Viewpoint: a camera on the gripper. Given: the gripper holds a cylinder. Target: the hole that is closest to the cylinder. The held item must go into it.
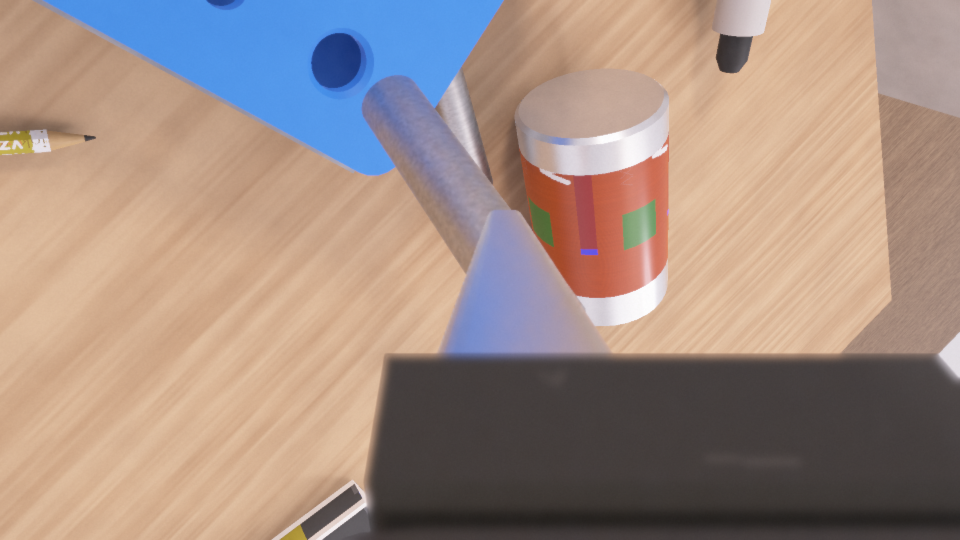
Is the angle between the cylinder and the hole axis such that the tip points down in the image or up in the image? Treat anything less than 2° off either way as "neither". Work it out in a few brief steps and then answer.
Tip at [387, 98]
30 mm back along its center line: [442, 176]
If it were straight, that would be at [446, 139]
The difference has a component of 38.9 px down in the image
At about 4.22 px/mm, that's 38.9 / 4.22 = 9.2 mm
Its back end leans asin(9.2 / 30) = 18° that way, so its tip points up in the image
So: Up
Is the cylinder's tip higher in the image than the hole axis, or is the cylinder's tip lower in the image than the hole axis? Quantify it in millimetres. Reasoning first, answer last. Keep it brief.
Tip at [387, 98], hole at [341, 64]
Gap along the axis ≈ 31.6 mm
Pushed straight in, it lands at [340, 65]
Its miss has a component of 0.4 px down in the image
Scale that way ≈ 3.59 px/mm
Offset = 0.4 / 3.59 = 0.1 mm
So: Lower, 0.1 mm
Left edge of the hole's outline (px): [313, 69]
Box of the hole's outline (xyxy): [313, 34, 368, 93]
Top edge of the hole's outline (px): [338, 34]
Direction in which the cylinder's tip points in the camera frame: [-0.47, -0.72, 0.51]
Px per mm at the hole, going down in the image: 3.6
